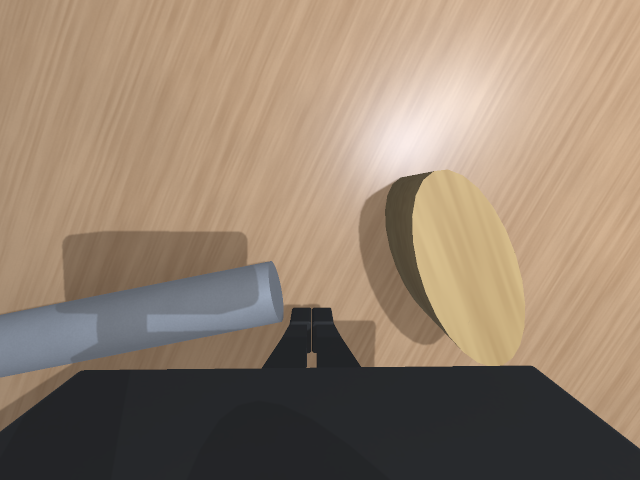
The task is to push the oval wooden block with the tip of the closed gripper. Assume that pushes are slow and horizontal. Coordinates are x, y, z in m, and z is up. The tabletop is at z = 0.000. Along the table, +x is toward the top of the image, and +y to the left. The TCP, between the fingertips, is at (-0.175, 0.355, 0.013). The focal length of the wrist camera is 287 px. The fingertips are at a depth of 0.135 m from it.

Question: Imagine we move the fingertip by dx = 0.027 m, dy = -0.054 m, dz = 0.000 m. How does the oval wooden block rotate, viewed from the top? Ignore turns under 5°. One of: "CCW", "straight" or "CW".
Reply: straight

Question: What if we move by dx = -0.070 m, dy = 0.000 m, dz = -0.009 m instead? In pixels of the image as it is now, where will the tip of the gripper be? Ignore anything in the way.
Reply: (312, 435)

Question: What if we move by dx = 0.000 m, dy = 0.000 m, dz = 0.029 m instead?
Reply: (311, 355)

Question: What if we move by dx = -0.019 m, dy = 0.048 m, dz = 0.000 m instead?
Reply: (210, 360)
